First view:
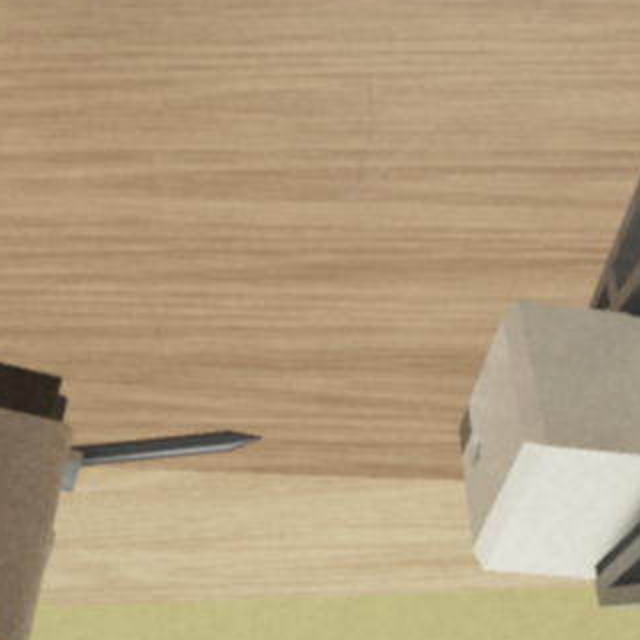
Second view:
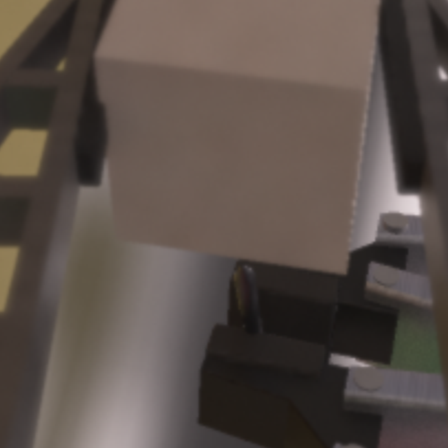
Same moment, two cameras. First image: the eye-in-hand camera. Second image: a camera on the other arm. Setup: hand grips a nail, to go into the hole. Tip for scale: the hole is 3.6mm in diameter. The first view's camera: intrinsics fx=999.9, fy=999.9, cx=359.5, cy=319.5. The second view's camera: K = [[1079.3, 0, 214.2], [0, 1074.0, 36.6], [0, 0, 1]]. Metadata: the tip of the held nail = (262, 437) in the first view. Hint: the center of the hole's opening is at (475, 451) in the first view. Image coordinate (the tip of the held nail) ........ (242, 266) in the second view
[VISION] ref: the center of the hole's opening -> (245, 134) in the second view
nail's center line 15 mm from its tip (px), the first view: (153, 448)
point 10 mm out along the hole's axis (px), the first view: (404, 444)
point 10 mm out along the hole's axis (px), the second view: (245, 189)
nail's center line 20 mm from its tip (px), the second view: (249, 309)
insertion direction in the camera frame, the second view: [-0.01, -0.75, -0.67]
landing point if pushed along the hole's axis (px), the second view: (243, 119)
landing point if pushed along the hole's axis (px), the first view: (470, 457)
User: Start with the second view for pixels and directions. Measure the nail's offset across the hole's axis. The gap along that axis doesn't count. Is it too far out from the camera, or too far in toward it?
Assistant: Too far out from the camera, 2 mm.
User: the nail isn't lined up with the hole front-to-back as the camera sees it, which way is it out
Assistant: back, away from the camera
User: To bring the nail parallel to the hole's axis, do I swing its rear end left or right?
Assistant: left
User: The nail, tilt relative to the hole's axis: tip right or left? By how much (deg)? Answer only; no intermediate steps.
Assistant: 3.3° left
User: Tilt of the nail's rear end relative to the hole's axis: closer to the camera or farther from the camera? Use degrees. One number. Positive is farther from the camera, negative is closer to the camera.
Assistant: +17.0
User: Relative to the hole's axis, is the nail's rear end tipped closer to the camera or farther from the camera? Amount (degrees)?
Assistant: 17.0° farther
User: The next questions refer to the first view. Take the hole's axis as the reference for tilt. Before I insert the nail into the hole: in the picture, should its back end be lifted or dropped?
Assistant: Lifted
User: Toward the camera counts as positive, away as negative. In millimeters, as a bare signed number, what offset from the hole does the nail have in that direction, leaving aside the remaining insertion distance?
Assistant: -2
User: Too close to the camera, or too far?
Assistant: Too far.
